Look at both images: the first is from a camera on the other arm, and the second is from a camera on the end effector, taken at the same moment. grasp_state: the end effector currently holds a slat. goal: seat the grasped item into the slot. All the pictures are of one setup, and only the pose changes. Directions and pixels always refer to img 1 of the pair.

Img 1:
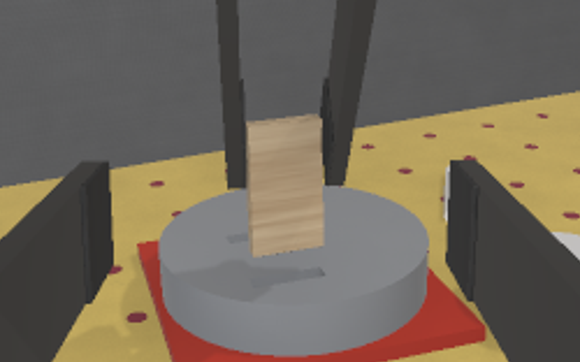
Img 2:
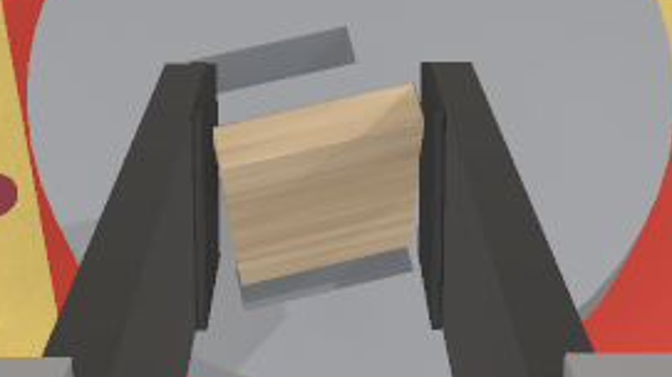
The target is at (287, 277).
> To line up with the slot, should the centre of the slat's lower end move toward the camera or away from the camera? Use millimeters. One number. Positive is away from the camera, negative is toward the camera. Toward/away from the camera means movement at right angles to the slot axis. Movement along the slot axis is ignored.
0.2
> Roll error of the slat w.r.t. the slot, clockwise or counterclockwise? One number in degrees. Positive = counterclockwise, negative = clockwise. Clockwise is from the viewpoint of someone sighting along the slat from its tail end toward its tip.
0
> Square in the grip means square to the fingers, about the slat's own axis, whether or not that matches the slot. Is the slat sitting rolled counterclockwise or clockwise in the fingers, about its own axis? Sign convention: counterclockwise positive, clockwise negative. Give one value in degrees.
13

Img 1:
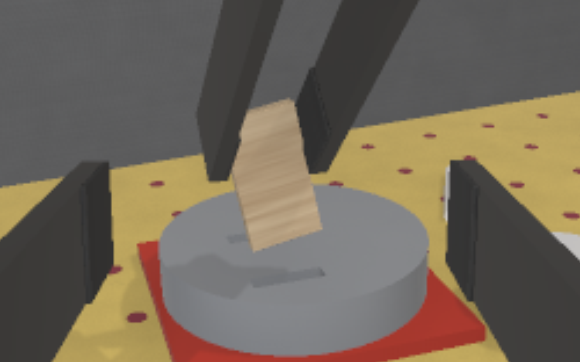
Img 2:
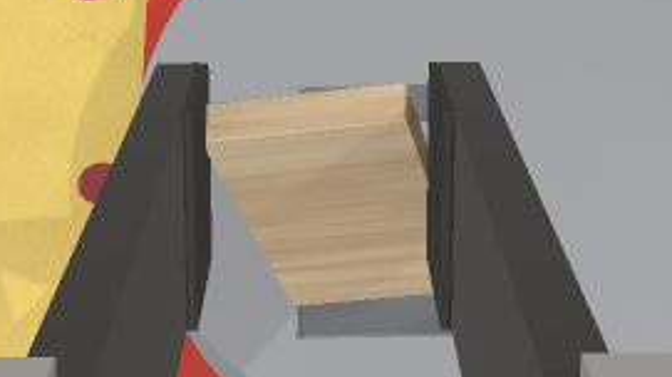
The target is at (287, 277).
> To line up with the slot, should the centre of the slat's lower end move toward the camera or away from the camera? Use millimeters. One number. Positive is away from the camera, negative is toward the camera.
0.2
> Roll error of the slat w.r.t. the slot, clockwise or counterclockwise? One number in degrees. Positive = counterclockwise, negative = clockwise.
0
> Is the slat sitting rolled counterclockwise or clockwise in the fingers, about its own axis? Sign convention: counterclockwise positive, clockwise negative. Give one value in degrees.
-1

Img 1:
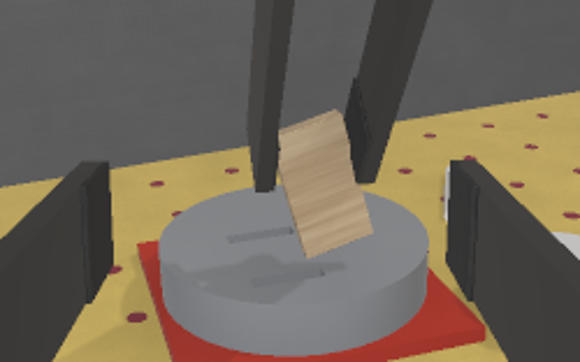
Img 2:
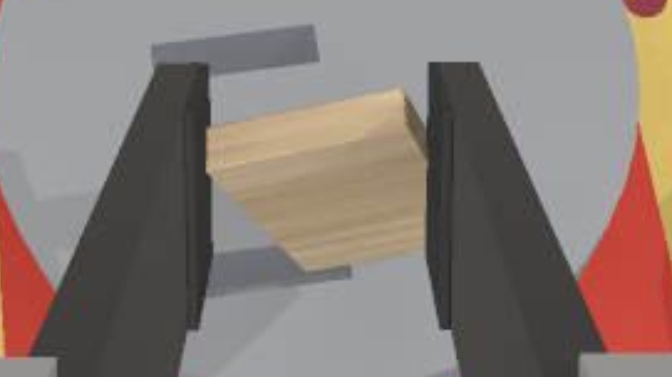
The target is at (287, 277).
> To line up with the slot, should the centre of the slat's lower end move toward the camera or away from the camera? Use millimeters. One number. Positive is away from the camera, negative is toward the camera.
-3.7
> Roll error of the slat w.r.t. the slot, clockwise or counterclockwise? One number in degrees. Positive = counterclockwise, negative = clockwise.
-1
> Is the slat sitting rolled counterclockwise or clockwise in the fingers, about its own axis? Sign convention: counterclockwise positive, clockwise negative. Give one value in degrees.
7

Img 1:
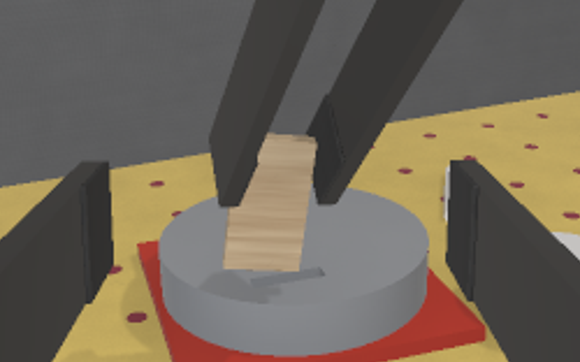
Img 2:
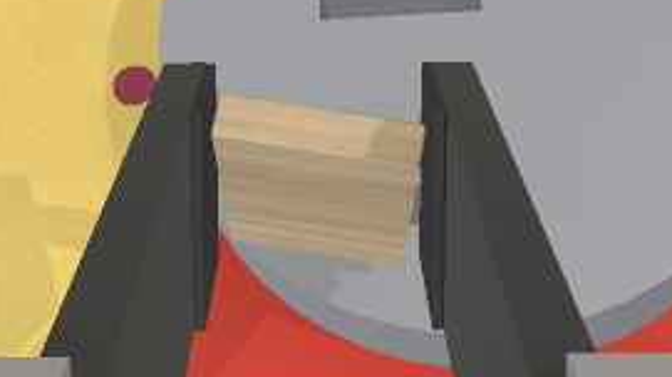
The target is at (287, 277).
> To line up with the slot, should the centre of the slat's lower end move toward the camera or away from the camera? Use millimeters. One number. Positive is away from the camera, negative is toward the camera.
9.1
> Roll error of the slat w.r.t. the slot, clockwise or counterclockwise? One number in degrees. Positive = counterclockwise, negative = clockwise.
-10
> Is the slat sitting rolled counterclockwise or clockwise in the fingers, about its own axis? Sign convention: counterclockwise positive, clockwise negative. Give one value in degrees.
-10

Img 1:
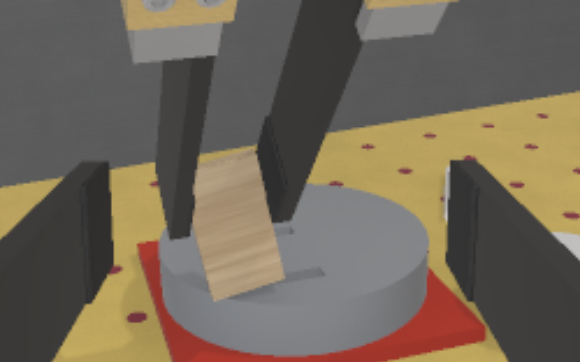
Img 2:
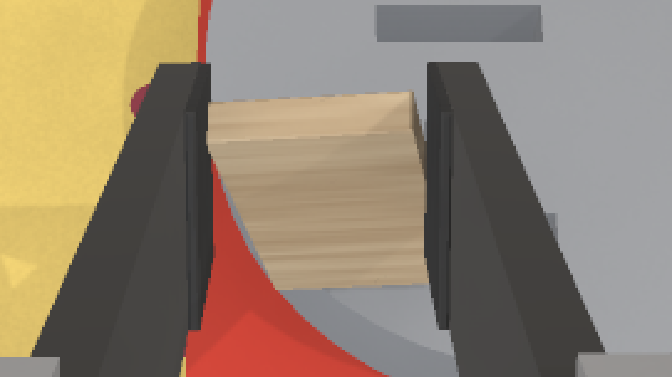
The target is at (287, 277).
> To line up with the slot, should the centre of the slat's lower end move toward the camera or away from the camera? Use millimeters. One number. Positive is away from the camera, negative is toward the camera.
8.5
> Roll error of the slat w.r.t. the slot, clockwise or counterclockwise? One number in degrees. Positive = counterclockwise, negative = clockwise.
-1
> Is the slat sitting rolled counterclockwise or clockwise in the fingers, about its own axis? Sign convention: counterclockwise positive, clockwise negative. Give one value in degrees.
-2

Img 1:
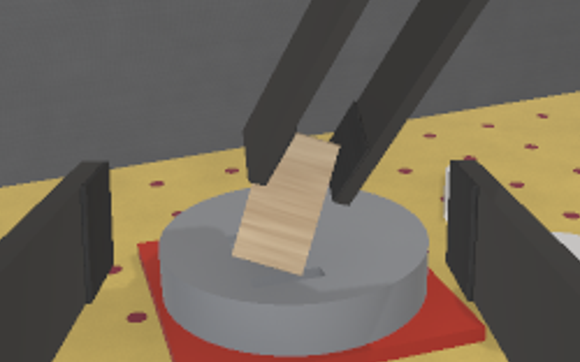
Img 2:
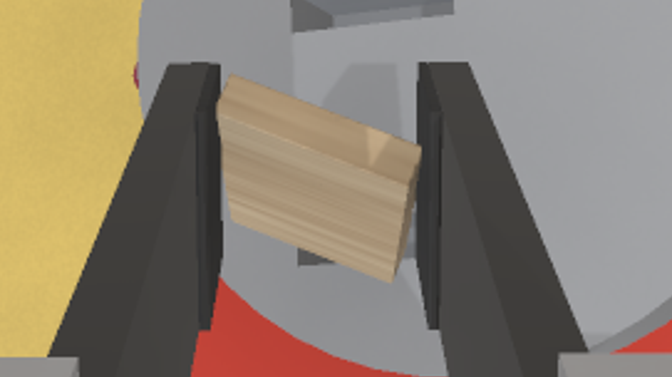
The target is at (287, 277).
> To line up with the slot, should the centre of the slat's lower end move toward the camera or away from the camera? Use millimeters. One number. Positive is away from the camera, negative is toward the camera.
1.4
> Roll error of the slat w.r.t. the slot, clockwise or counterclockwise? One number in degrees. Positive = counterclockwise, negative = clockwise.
-22
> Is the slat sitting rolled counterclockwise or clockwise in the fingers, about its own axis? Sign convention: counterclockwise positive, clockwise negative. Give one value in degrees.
-22
